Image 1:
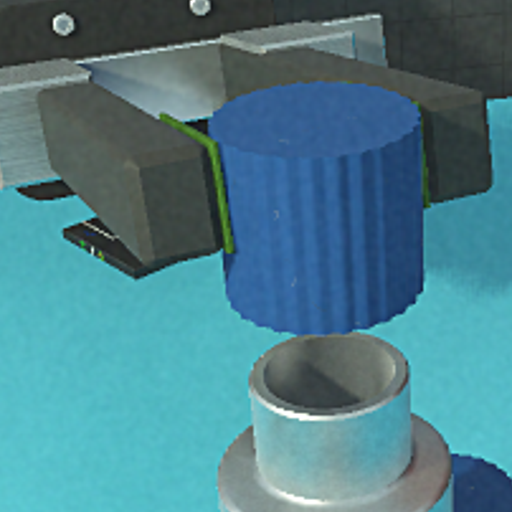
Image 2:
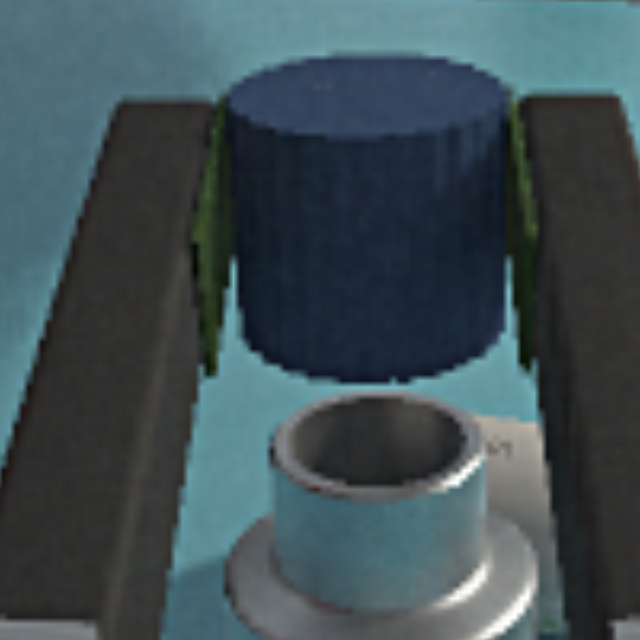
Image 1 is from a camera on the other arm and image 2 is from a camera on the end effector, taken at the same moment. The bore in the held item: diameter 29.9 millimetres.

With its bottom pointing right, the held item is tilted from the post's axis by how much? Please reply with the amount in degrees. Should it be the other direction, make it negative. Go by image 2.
0.1
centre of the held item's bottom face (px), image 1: (325, 284)
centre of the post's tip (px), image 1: (329, 370)
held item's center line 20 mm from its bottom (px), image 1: (319, 179)
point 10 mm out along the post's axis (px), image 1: (326, 323)
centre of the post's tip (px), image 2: (377, 439)
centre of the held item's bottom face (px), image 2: (372, 321)
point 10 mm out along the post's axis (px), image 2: (375, 374)
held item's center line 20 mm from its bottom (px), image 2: (368, 176)
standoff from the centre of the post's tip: 17.7 mm
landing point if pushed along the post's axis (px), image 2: (374, 439)
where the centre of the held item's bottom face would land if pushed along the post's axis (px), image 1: (331, 370)
